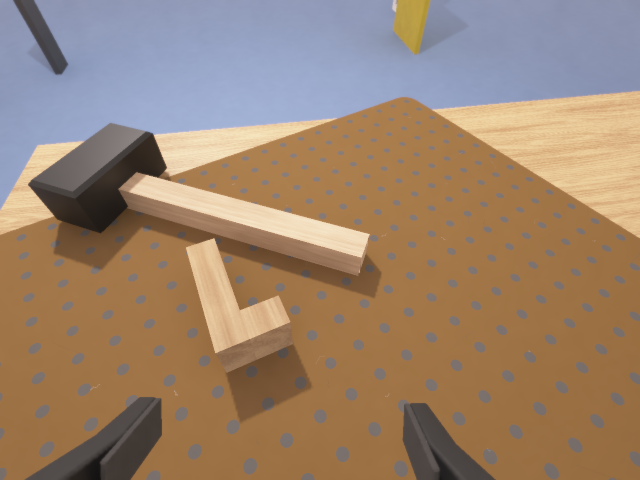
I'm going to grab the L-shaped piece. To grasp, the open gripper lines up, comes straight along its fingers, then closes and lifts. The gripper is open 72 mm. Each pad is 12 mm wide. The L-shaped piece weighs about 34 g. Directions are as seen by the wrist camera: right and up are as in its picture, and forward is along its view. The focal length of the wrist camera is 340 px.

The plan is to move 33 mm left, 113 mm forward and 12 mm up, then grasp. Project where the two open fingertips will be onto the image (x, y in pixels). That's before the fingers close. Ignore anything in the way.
(192, 303) and (306, 306)

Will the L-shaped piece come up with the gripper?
Yes.

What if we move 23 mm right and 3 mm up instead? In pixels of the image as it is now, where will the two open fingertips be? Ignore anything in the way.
(237, 406) and (478, 411)
